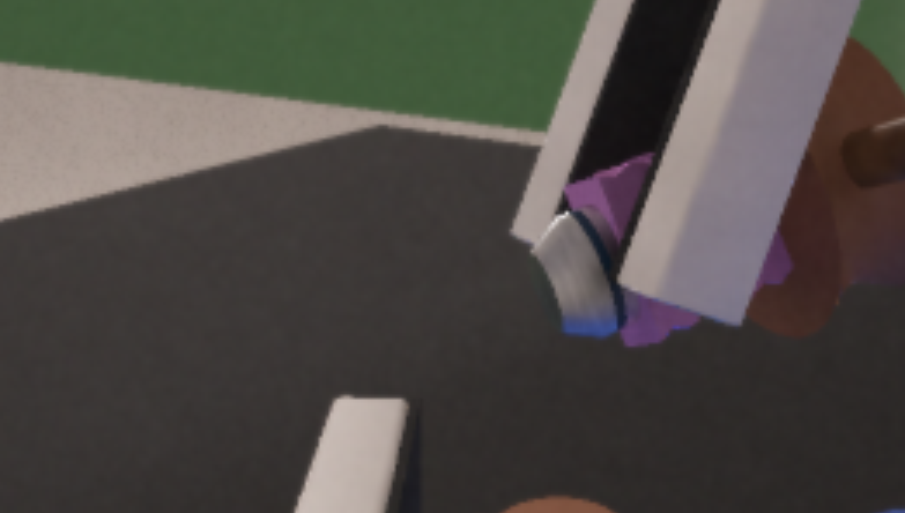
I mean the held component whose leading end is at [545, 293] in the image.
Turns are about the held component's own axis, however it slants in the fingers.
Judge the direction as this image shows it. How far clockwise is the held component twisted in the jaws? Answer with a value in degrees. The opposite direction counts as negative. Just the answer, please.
-22
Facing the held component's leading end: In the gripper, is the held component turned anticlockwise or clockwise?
Anticlockwise
